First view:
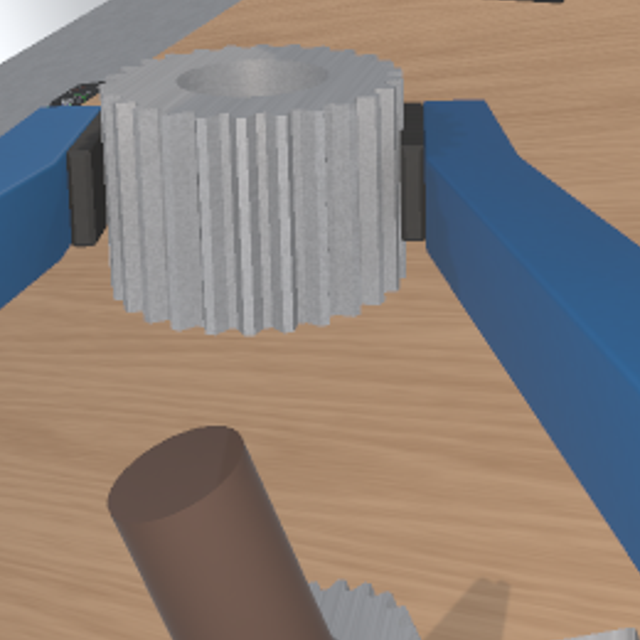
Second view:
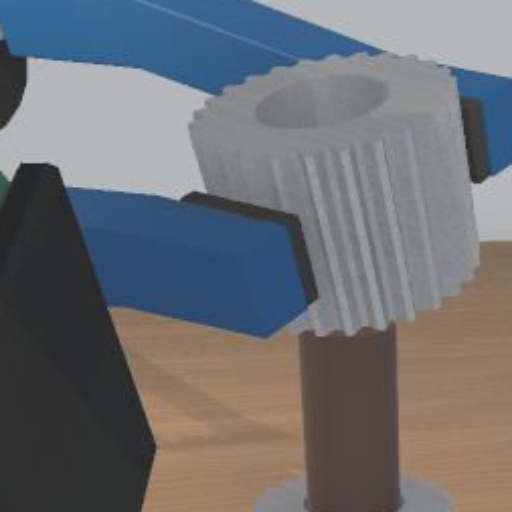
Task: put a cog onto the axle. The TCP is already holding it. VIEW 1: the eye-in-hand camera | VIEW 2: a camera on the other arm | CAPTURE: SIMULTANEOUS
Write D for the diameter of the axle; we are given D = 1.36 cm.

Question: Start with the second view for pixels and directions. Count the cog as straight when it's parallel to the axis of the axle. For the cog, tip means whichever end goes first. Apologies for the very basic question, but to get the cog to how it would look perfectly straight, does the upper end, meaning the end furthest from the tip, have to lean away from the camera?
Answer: Yes
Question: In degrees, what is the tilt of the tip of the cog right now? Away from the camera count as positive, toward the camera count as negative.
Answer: +17°
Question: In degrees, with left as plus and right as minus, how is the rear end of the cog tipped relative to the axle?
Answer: +10°
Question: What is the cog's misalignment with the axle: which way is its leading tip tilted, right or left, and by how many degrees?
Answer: Right, 10 degrees
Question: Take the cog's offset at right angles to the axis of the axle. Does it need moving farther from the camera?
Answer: Yes.
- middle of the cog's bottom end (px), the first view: (260, 273)
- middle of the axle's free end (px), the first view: (175, 472)
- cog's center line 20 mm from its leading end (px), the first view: (253, 79)
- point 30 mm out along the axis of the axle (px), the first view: (43, 192)
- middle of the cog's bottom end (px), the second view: (359, 271)
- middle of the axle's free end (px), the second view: (347, 325)
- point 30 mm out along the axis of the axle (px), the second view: (337, 88)
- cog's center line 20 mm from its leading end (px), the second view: (322, 103)
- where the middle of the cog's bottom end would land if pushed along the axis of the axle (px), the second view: (362, 356)
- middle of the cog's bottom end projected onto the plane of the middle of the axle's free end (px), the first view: (298, 360)
